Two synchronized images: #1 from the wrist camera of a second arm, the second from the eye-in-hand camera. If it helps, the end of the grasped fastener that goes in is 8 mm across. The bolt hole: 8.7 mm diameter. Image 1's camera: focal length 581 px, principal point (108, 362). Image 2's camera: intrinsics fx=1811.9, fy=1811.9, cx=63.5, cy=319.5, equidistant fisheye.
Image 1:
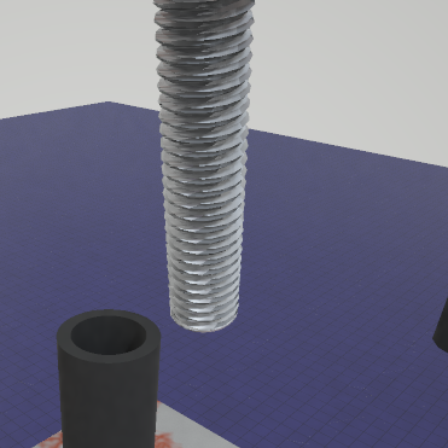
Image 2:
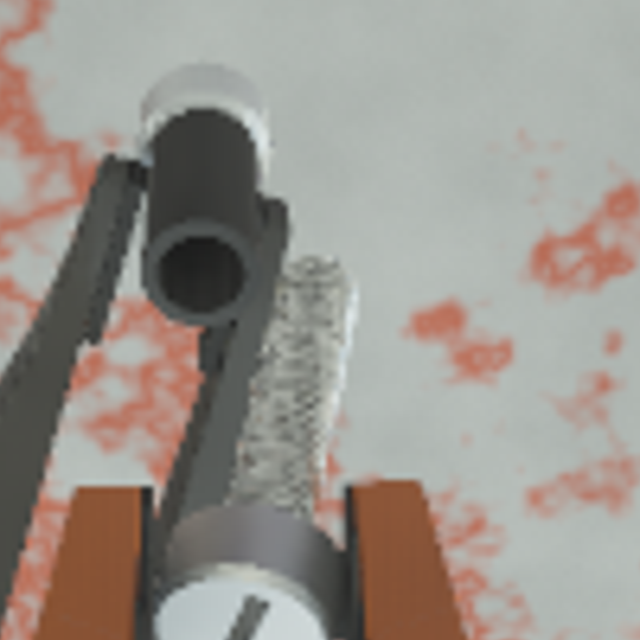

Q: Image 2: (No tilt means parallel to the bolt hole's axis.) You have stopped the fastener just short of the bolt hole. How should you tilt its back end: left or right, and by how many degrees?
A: Right, 10°

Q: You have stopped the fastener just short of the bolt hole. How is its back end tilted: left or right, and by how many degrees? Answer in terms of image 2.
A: Left, 10°

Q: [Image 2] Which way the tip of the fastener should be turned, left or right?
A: It should be turned to the left.

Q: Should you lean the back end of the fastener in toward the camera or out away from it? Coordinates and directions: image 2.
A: toward

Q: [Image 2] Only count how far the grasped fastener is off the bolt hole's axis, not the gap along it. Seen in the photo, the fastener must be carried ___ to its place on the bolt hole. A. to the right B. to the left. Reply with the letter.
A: B

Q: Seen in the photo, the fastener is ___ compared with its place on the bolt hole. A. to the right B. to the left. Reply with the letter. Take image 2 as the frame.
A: A
